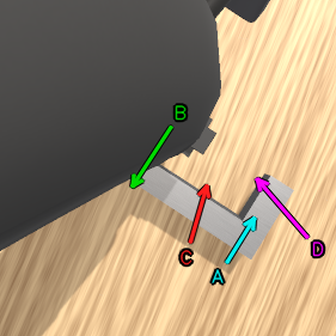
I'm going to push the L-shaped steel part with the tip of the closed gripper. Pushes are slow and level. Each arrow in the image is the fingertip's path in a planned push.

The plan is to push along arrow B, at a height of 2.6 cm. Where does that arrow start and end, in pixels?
From (171, 127) to (132, 186)

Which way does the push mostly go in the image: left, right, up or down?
down

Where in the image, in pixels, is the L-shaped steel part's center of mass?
(212, 203)

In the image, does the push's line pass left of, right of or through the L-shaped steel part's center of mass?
Left of it

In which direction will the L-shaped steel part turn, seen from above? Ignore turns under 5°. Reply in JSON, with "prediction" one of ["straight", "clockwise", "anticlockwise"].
{"prediction": "anticlockwise"}
